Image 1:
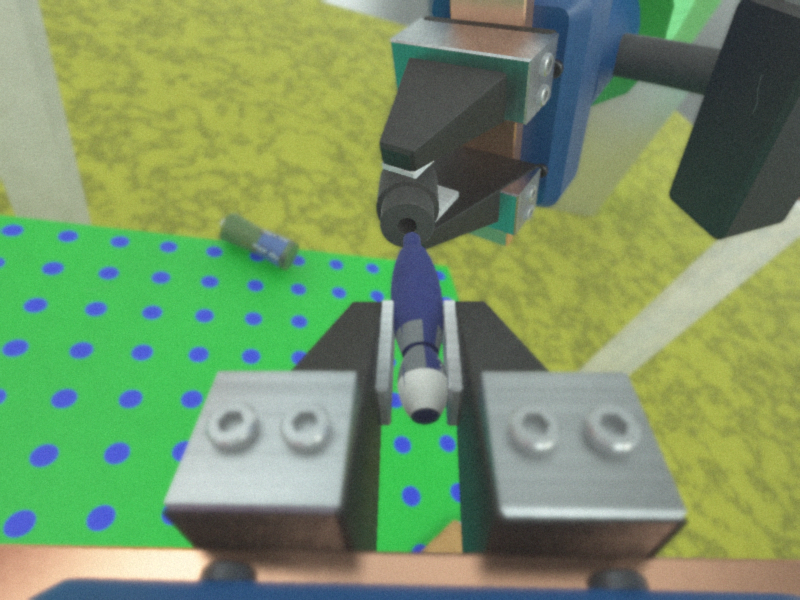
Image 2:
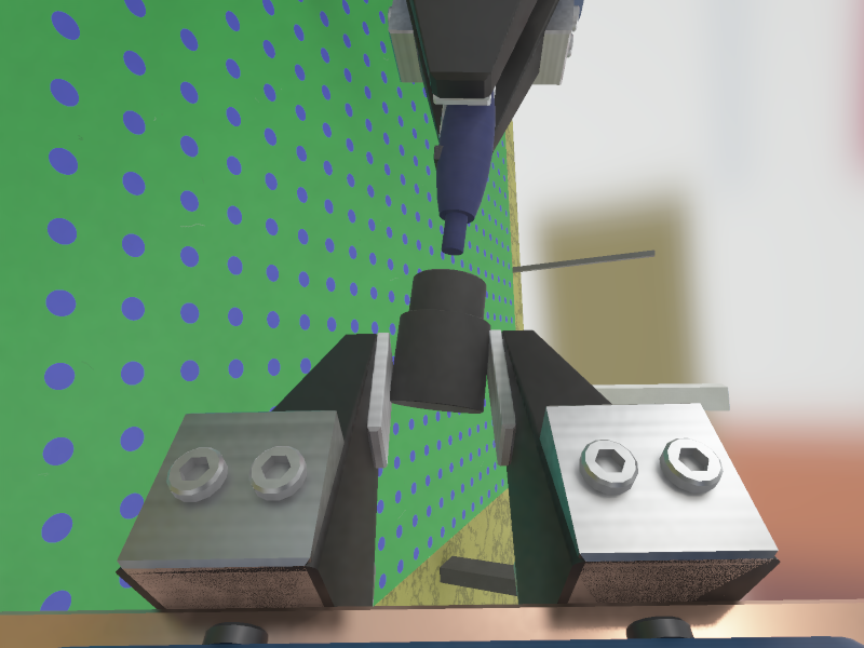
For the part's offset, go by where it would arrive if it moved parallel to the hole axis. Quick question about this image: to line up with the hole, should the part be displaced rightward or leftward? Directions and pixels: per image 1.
It should be displaced leftward.
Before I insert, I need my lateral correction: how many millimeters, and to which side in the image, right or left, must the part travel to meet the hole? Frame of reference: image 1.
1.2 mm, left
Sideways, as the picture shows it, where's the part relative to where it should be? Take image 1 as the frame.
Too far right
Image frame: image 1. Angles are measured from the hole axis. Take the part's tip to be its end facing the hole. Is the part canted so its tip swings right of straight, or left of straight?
Left
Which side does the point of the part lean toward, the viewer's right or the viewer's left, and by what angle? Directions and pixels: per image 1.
The viewer's left, 2.9°
